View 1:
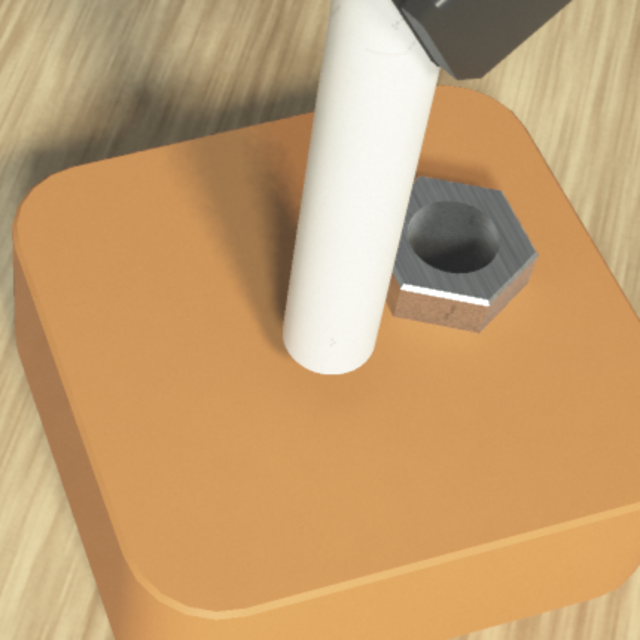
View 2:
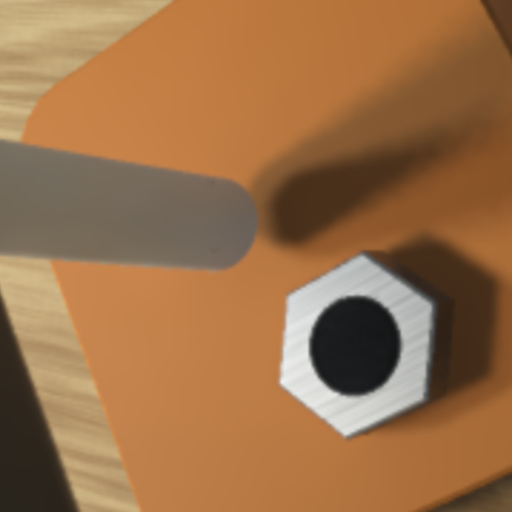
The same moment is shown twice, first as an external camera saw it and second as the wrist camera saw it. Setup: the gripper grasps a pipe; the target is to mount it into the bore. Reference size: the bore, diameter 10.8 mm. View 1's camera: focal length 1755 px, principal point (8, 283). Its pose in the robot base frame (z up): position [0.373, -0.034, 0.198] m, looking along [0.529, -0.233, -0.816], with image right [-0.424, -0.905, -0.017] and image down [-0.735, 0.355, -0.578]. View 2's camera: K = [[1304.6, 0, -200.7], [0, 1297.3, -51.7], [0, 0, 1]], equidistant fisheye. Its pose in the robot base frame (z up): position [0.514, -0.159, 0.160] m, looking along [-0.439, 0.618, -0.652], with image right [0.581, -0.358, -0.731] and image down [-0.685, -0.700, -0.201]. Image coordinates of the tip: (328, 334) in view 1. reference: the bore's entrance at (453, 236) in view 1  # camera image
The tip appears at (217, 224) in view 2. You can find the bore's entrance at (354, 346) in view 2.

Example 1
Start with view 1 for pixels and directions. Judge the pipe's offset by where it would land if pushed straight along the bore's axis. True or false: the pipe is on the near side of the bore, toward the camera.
True

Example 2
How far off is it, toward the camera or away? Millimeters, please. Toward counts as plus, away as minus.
+18.7 mm

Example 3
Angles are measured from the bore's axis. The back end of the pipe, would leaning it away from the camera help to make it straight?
Yes

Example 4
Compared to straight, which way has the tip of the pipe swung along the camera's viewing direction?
Away from the camera

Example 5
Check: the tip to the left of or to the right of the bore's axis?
left

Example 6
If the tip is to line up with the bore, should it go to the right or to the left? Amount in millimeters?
right, 10.7 mm

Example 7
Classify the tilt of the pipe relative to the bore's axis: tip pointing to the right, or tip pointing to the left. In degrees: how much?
right, 1.2 degrees

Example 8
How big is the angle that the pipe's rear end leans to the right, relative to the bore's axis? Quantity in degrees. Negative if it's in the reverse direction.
-1.2
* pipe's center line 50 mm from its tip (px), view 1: (383, 48)
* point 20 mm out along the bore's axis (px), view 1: (488, 127)
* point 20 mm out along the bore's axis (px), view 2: (270, 356)
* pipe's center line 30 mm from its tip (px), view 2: (50, 204)
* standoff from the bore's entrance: 0.4 mm
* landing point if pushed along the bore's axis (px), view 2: (218, 224)
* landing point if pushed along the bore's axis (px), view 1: (328, 336)
